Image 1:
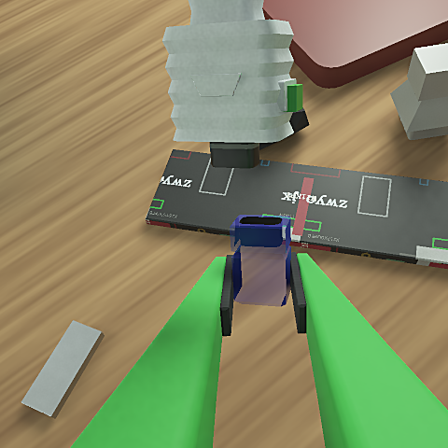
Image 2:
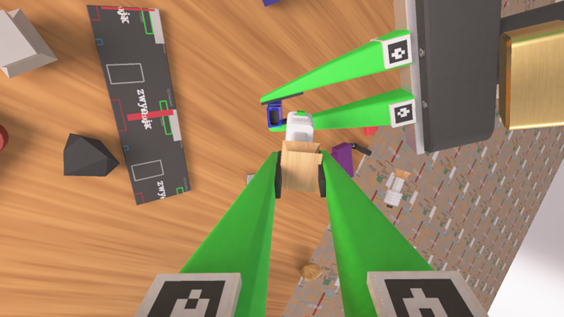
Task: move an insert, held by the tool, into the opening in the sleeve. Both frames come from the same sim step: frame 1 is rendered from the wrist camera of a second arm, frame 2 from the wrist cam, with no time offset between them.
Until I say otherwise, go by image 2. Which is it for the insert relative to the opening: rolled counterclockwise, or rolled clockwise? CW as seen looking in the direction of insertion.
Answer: Clockwise
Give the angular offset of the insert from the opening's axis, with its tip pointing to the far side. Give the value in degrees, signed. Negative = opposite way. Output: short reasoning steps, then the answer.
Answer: Tip at (298,127)
50 mm back along its center line: (299,160)
If it were straight, that would be at (299,160)
The difference has a component of 0.0 px to the far side
At about 1.86 px/mm, that's 0.0 / 1.86 = 0.0 mm
Its rear end leans asin(0.0 / 50) = 0° that way
Final answer: 0
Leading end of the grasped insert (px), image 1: (235,165)
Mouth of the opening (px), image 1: (260,220)
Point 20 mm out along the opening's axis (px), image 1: (258,143)
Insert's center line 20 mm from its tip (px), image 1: (230,66)
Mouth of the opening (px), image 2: (274,117)
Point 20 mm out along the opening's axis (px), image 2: (272,126)
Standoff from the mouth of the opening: 18.2 mm
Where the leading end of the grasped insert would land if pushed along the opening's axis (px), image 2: (297,119)
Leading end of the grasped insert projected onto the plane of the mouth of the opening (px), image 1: (239,242)
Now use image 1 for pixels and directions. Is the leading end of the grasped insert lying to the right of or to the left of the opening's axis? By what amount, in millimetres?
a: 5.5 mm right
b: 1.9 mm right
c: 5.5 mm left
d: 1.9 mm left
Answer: c
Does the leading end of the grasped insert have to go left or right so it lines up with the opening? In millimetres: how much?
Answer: 5.5 mm right
